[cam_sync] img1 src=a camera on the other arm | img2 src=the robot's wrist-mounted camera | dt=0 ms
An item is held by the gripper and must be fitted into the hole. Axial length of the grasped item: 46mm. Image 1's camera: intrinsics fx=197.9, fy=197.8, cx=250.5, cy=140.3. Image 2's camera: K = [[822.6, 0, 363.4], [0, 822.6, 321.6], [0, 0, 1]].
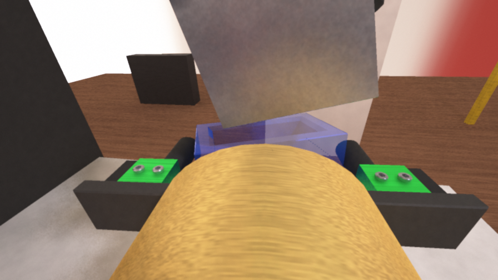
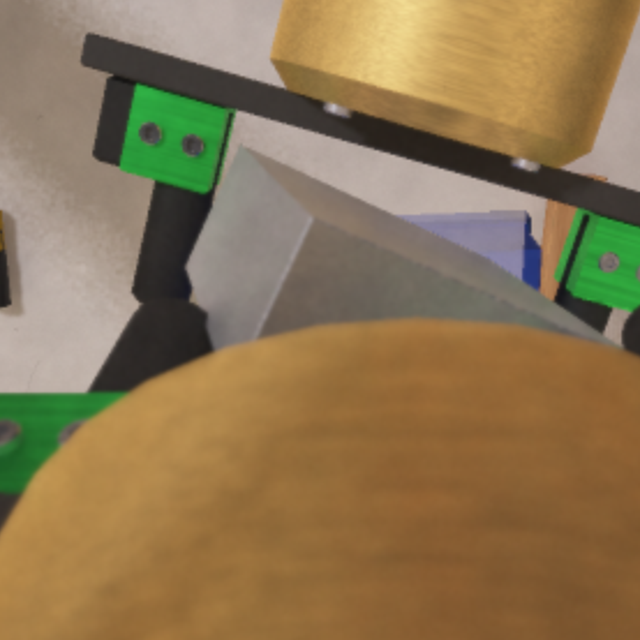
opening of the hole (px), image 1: (263, 128)
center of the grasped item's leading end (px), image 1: (292, 104)
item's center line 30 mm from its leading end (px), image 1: (269, 8)
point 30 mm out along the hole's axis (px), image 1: (262, 62)
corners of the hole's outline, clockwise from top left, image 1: (211, 127), (300, 117), (321, 129), (214, 143)
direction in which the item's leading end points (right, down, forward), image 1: [0.31, 0.85, 0.41]
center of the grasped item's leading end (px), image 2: (345, 262)
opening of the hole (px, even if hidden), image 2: (371, 348)
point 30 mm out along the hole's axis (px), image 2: (377, 423)
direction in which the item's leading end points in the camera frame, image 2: [-0.30, -0.36, 0.89]
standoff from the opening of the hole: 16 mm
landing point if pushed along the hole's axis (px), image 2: (345, 235)
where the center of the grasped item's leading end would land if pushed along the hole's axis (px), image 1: (291, 145)
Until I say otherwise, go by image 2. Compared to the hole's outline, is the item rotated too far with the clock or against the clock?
with
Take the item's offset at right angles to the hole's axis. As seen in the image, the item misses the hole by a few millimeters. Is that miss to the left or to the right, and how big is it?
To the left, 4 mm
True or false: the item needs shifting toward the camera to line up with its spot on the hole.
False
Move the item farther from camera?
Yes
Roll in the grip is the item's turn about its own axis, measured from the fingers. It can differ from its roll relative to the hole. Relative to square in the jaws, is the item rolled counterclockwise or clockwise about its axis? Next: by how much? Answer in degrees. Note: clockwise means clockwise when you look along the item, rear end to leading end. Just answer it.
clockwise, 29°
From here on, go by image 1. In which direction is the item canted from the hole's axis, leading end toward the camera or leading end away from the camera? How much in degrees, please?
away, 5°
